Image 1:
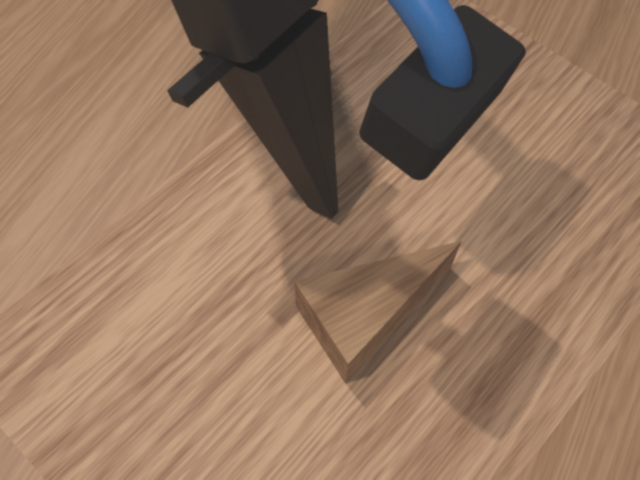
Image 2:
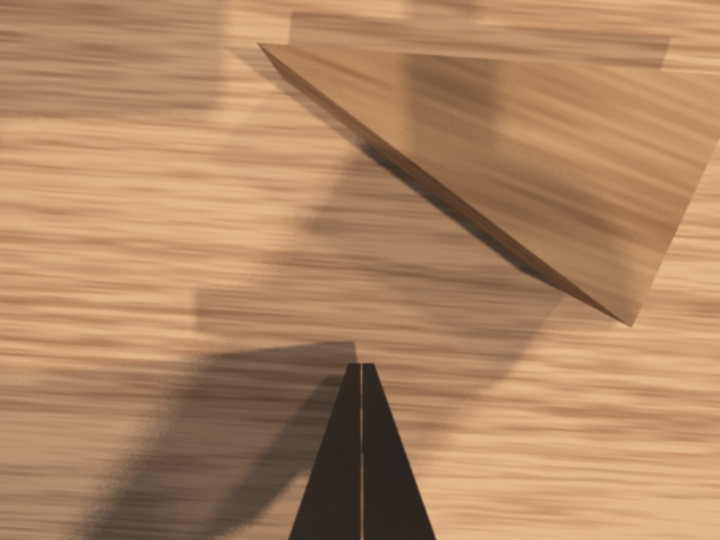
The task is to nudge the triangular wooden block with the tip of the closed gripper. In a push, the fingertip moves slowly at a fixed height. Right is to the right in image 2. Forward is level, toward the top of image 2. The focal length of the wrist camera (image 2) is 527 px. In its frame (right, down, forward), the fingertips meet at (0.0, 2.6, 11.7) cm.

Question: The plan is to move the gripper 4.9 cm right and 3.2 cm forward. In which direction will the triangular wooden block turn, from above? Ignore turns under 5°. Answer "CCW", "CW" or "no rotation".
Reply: CCW

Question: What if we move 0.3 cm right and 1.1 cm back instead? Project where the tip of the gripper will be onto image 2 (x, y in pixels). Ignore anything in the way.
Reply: (374, 433)
